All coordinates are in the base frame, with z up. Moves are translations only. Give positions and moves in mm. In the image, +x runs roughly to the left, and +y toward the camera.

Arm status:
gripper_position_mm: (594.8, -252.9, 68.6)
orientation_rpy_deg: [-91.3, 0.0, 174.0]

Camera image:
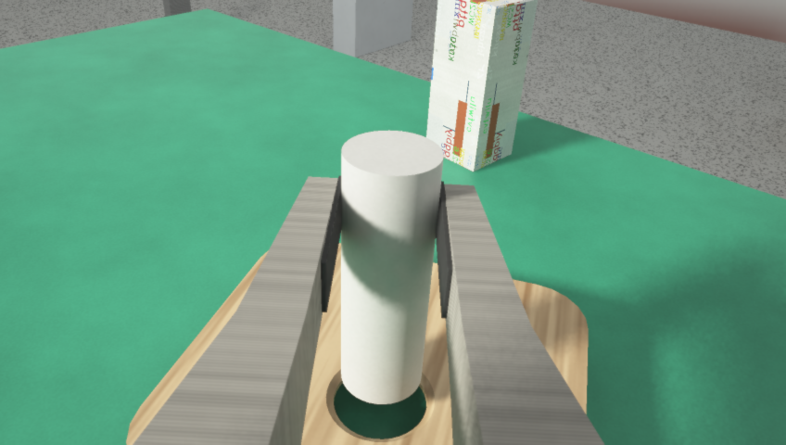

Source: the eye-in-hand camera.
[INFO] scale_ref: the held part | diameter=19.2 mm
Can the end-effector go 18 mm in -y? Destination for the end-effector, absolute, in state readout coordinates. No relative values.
(594.8, -270.9, 68.6)
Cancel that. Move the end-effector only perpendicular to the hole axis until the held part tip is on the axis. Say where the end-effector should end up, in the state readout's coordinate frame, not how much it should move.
(594.9, -251.3, 68.6)
